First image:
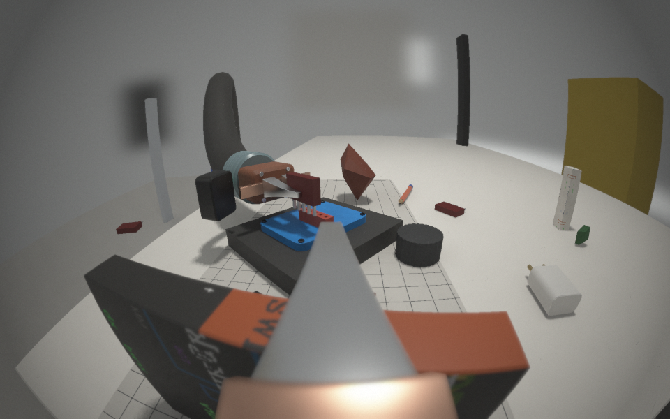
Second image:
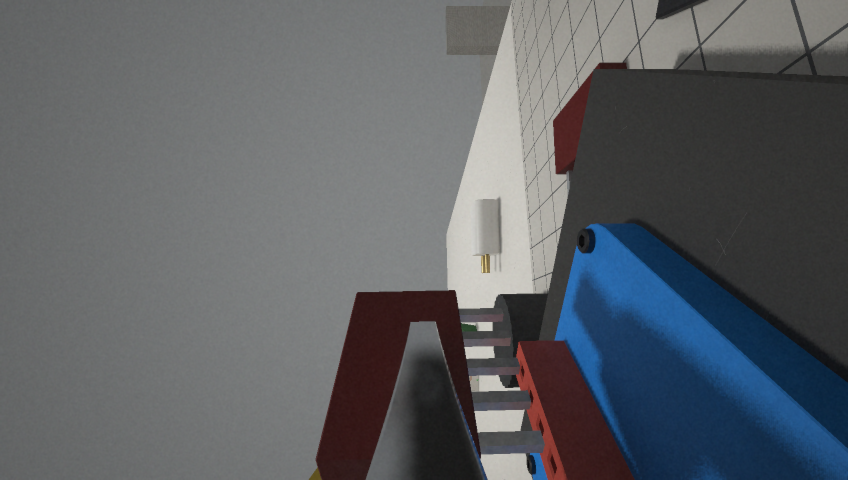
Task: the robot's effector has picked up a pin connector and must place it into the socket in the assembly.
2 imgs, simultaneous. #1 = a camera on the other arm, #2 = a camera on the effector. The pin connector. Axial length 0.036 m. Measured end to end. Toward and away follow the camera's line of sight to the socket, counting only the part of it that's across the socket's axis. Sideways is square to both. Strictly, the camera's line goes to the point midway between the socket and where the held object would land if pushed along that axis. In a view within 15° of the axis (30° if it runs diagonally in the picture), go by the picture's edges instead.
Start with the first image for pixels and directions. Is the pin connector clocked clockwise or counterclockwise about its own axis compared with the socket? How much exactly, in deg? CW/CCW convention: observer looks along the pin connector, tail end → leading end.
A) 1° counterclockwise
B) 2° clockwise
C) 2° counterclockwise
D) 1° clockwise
B
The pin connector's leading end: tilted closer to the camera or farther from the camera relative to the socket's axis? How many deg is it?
Closer, 1°
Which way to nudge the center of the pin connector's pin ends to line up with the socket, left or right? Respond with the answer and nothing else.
Right
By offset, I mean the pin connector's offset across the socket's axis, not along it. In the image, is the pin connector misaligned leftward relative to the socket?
Yes
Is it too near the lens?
Yes
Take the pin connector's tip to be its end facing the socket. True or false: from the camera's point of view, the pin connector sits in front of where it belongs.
True
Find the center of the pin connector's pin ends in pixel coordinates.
(304, 211)
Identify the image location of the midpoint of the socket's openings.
(315, 212)
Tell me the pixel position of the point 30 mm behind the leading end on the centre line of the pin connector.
(302, 181)
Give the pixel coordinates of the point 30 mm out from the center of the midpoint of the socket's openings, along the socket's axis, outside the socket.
(313, 184)
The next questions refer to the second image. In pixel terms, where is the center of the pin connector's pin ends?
(518, 366)
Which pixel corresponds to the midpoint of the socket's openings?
(539, 427)
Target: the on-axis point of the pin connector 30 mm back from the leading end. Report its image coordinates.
(374, 369)
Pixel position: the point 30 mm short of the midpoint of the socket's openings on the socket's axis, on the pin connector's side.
(406, 429)
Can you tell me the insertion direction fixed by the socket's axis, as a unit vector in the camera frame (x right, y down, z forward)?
[1.00, -0.01, 0.02]
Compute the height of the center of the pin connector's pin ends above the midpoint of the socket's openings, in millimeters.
6.3 mm
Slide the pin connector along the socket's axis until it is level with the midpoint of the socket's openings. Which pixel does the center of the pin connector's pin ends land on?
(547, 365)
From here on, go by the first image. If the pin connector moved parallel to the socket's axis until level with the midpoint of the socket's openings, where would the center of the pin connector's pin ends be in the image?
(304, 217)
